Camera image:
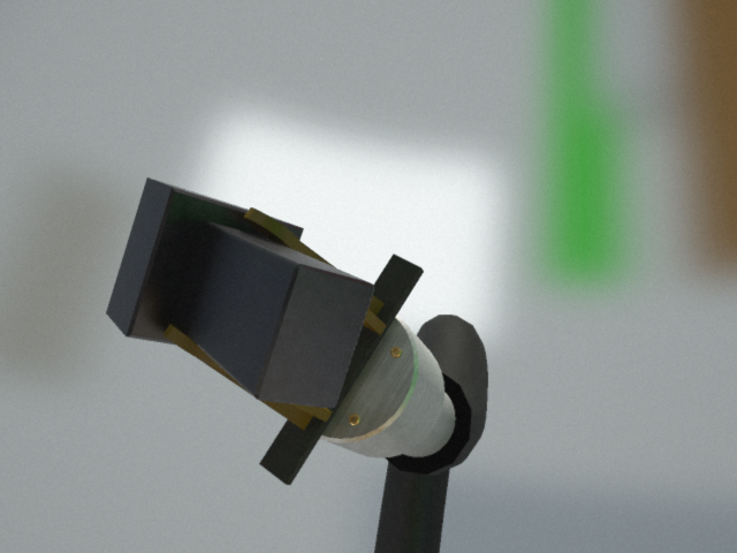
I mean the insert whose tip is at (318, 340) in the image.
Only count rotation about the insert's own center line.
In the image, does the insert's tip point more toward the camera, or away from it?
Toward
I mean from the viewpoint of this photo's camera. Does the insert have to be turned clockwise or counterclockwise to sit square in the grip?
Clockwise
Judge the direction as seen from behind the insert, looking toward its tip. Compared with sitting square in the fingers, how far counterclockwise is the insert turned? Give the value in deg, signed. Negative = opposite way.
-19
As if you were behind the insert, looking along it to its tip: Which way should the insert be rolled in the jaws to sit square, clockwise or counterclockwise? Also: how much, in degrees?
19° counterclockwise
